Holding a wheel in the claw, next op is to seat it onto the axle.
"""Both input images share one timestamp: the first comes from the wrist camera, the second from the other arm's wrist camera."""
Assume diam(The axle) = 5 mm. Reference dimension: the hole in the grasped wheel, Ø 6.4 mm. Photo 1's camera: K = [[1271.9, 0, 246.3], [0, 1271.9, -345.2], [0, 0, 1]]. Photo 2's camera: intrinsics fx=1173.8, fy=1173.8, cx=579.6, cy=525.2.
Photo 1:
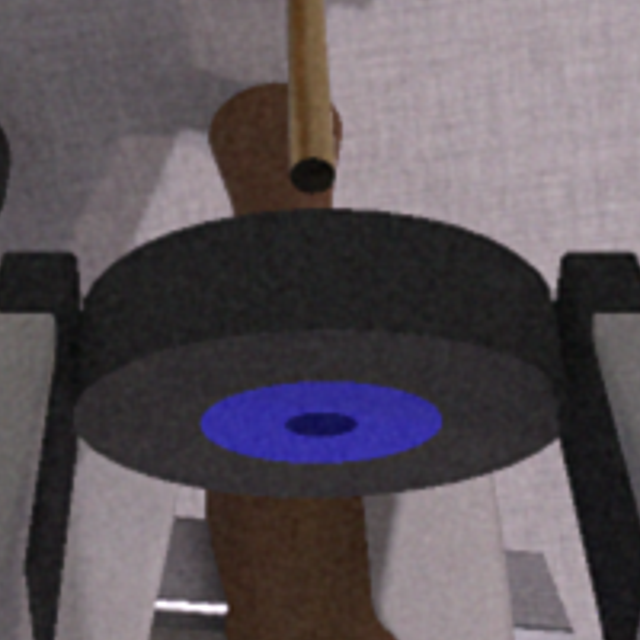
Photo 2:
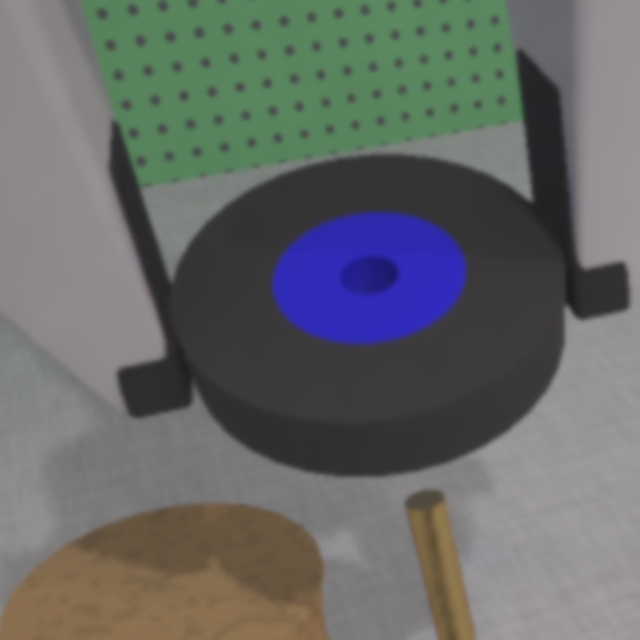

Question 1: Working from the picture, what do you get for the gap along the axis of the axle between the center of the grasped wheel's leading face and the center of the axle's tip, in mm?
20.3 mm
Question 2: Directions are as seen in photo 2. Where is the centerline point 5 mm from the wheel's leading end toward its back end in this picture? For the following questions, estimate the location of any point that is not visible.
[375, 305]
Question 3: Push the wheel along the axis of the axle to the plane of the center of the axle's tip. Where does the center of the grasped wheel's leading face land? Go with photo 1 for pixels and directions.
[309, 150]
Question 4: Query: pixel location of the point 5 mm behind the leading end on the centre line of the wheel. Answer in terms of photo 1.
[318, 367]
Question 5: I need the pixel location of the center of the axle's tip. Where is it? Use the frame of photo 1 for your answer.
[312, 175]
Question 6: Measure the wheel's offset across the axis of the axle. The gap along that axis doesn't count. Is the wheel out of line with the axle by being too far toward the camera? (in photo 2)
No
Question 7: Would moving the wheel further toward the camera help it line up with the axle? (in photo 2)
Yes
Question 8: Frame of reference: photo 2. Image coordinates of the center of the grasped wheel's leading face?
[381, 338]
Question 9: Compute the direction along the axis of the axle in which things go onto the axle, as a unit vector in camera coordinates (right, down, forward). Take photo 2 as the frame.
[0.13, 0.83, 0.54]
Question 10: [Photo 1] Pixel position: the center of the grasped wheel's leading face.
[316, 308]
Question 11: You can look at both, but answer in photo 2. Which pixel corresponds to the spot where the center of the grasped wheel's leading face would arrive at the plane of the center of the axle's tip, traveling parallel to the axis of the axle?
[416, 487]
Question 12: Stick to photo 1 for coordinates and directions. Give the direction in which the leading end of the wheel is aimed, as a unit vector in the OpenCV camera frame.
[0.00, -0.67, 0.74]
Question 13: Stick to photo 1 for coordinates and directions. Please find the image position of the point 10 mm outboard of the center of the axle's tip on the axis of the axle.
[316, 248]
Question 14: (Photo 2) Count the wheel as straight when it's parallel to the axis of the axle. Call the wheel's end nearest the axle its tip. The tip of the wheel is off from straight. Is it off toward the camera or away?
away
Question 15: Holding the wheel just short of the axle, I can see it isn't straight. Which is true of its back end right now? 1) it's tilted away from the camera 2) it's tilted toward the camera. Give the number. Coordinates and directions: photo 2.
2
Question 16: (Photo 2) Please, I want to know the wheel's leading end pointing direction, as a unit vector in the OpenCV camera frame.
[0.00, 0.59, 0.81]
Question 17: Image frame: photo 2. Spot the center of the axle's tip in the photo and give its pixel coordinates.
[424, 499]
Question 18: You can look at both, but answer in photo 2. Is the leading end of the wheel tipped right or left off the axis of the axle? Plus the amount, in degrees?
Left, 2°
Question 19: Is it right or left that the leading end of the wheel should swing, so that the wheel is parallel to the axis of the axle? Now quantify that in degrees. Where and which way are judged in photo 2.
Right, 2°
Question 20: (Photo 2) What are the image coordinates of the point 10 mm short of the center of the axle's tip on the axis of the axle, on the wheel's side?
[407, 427]
